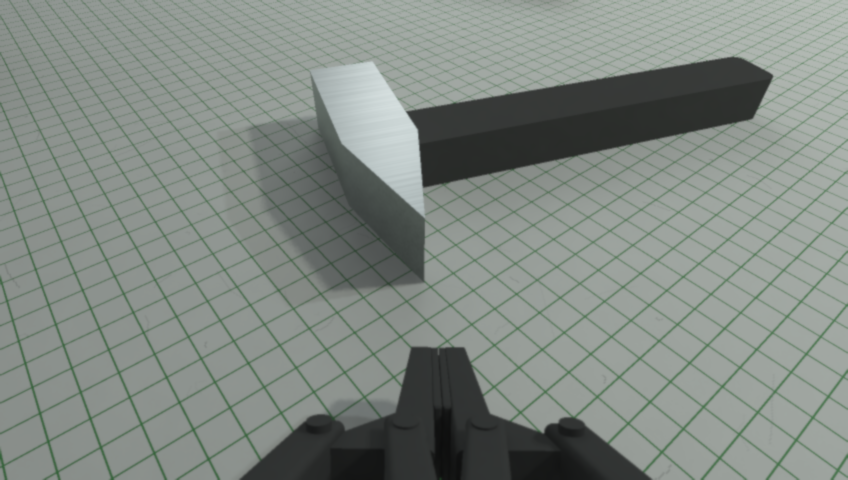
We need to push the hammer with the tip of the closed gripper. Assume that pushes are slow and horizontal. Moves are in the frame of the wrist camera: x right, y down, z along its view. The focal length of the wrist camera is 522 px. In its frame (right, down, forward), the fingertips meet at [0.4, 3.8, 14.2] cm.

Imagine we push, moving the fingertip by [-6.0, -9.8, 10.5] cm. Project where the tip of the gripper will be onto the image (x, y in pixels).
[304, 112]

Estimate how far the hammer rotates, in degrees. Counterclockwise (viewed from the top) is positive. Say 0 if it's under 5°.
0
